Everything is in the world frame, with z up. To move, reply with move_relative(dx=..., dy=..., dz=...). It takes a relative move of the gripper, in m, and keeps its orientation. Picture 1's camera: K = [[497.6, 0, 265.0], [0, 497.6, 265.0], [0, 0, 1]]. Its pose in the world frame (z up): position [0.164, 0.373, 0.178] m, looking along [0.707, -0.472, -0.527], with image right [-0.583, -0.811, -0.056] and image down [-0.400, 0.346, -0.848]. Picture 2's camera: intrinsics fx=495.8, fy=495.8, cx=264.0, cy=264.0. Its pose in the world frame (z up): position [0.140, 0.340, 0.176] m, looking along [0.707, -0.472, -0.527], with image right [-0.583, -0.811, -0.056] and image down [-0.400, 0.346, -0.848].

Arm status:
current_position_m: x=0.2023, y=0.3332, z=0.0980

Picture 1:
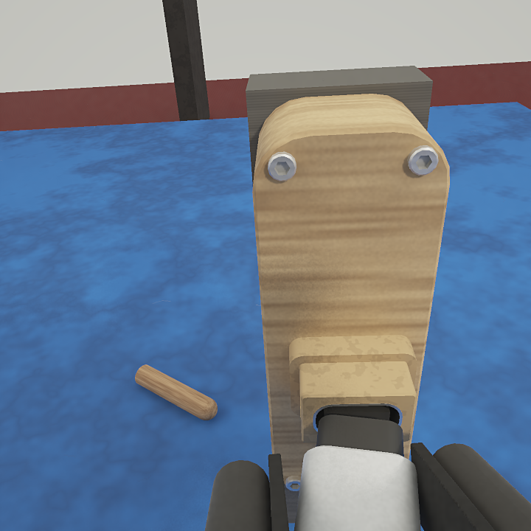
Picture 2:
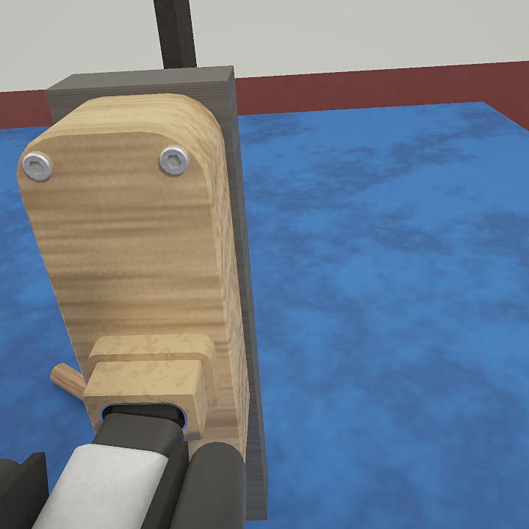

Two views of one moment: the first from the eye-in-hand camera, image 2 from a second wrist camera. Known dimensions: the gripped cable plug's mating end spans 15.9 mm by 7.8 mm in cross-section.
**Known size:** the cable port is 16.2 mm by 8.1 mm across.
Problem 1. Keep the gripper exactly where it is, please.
move_relative(dx=0.0000, dy=0.0000, dz=0.0000)

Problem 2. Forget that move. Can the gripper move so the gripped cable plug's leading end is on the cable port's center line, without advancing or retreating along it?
move_relative(dx=0.0002, dy=0.0003, dz=0.0009)
